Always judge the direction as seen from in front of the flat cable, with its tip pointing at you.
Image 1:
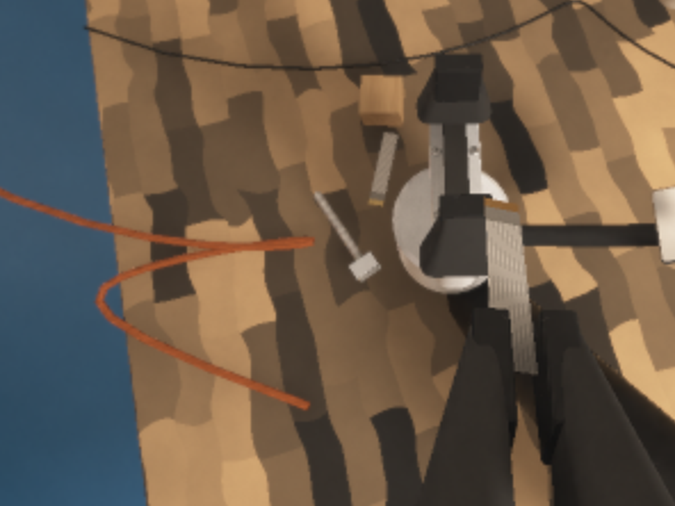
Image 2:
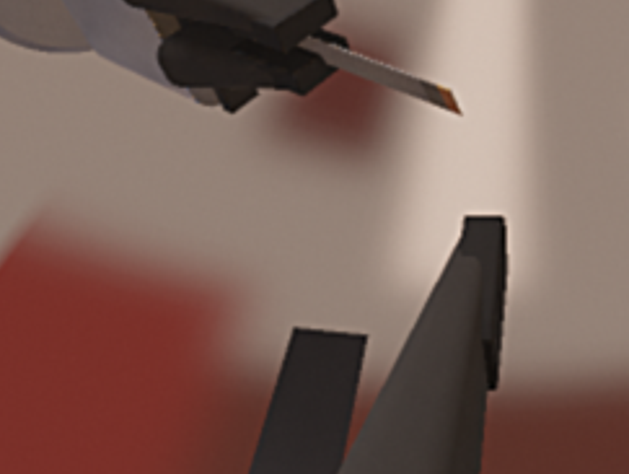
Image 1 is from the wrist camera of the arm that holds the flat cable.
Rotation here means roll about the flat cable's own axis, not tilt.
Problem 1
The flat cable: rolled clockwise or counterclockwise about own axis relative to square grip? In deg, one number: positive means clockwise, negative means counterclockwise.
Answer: -12.6
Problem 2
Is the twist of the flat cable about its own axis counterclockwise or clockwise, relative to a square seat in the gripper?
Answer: Counterclockwise
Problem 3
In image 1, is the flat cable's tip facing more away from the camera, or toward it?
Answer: Away
